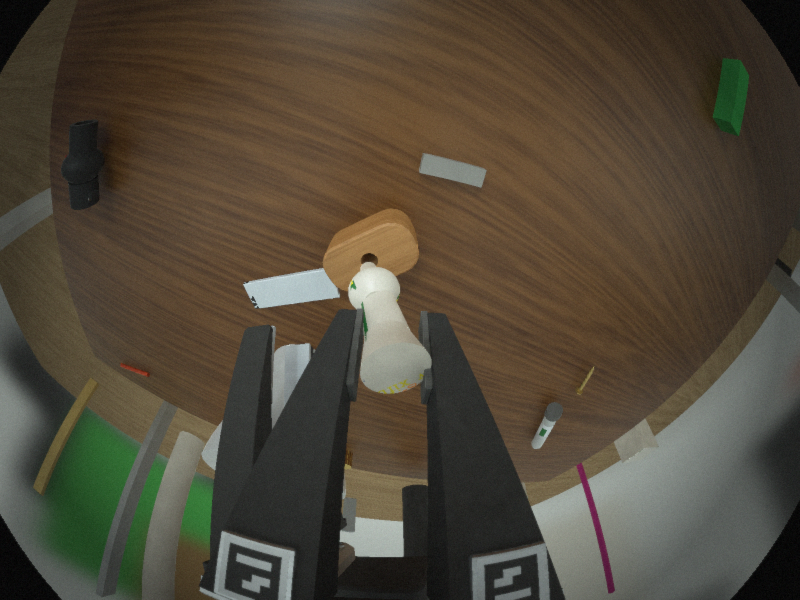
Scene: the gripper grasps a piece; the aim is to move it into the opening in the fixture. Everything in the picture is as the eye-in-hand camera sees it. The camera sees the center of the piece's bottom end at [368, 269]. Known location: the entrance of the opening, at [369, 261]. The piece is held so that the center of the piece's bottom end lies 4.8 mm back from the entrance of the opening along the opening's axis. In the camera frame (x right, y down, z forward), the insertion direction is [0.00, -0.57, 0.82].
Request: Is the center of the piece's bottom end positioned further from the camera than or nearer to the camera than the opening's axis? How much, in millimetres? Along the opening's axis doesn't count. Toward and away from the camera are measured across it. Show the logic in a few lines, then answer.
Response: Tip at [368, 269], opening at [369, 261]
Gap along the axis ≈ 4.8 mm
Pushed straight in, it lands at [368, 264]
Its miss has a component of 3.6 px further from the camera
Scale that way ≈ 1.65 px/mm
Offset = 3.6 / 1.65 = 2.2 mm
Answer: 2.2 mm further
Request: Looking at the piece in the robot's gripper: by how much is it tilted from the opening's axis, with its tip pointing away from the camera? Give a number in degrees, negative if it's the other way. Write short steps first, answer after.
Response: Tip at [368, 269]
50 mm back along its center line: [384, 328]
If it were straight, that would be at [357, 336]
The difference has a component of 10.1 px nearer to the camera
At about 1.98 px/mm, that's 10.1 / 1.98 = 5.1 mm
Its rear end leans asin(5.1 / 50) = 6° that way, so its tip points further from the camera
Answer: 6
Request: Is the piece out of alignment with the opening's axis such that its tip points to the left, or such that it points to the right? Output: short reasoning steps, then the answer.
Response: Tip at [368, 269]
50 mm back along its center line: [384, 328]
If it were straight, that would be at [357, 336]
The difference has a component of 25.0 px to the right
At about 2.7 px/mm, that's 25.0 / 2.7 = 9.3 mm
Its rear end leans asin(9.3 / 50) = 11° that way, so its tip points to the left
Answer: Left
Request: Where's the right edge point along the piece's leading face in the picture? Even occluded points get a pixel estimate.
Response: [375, 269]
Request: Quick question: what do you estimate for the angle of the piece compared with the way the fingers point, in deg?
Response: 17
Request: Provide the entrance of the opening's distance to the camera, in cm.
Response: 14.9 cm
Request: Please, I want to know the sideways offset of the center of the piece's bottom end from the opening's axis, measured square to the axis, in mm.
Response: 2.2
